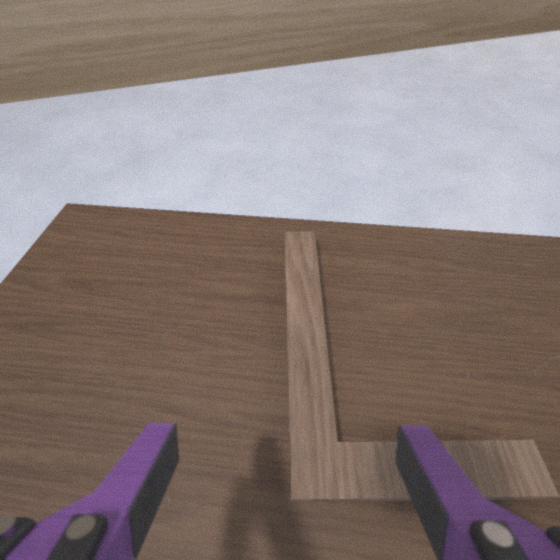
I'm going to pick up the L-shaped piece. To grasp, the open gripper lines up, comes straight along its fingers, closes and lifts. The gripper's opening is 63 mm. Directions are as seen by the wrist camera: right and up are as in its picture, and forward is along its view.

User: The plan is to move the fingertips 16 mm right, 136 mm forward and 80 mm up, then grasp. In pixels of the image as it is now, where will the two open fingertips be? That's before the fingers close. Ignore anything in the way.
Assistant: (260, 233) and (349, 233)

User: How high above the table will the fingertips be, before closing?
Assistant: 20 mm

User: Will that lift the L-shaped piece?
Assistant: No.

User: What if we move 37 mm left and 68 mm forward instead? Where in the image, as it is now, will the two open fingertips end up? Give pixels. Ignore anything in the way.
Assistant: (148, 373) and (273, 374)

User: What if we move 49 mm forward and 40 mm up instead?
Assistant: (212, 295) and (356, 295)

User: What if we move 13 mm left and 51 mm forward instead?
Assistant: (186, 384) and (326, 385)
